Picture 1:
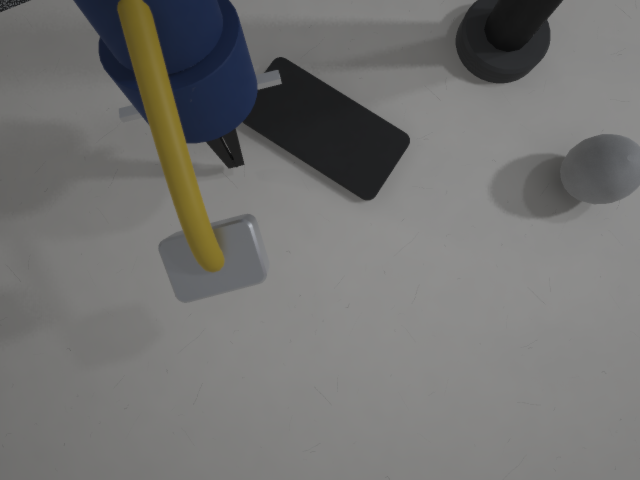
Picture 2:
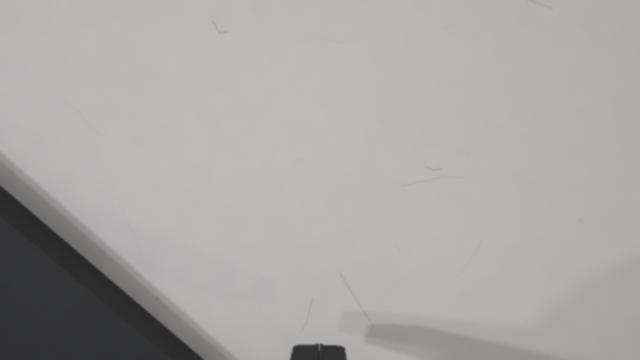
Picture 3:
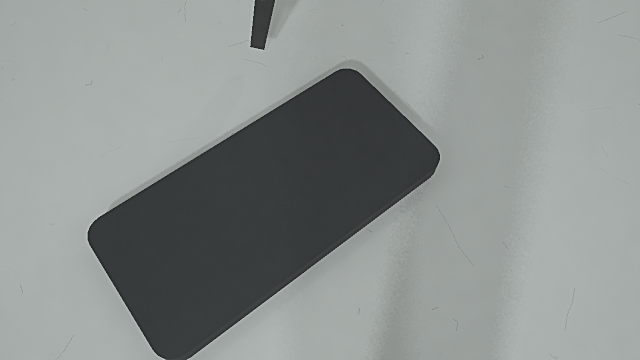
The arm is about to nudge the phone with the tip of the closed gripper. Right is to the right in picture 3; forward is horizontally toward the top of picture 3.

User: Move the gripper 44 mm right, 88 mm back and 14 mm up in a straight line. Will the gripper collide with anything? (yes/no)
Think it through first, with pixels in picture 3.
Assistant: Path of the gripper's tip: (258, 39) to (341, 163)
Height above the table: 14 mm to 28 mm
Nothing is in the way.
Answer: no
